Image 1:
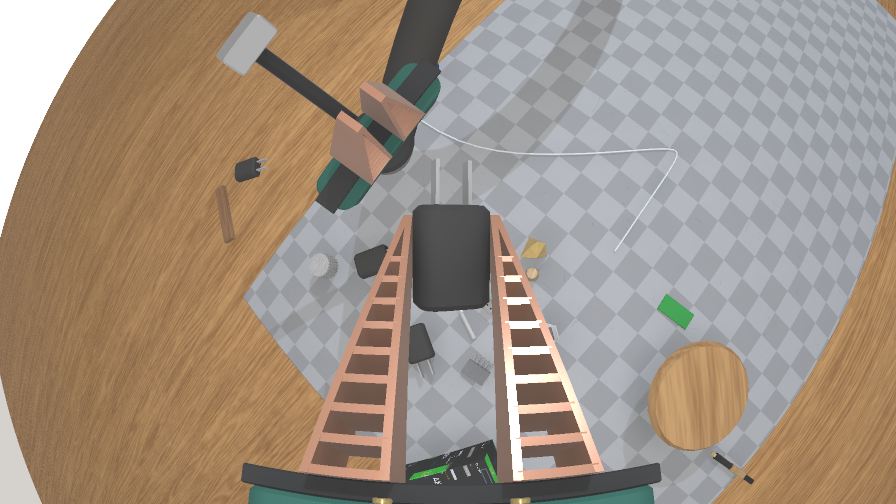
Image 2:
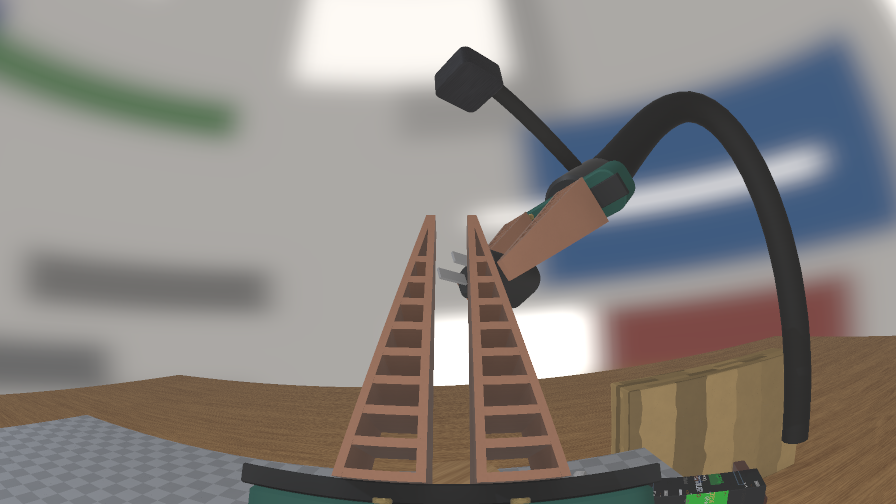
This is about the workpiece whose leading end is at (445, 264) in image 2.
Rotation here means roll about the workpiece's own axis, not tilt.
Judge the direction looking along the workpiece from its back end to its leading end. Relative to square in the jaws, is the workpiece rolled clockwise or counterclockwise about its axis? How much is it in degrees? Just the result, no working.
Clockwise, 19°

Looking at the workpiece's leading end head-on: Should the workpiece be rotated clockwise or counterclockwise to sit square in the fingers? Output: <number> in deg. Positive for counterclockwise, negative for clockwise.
-19
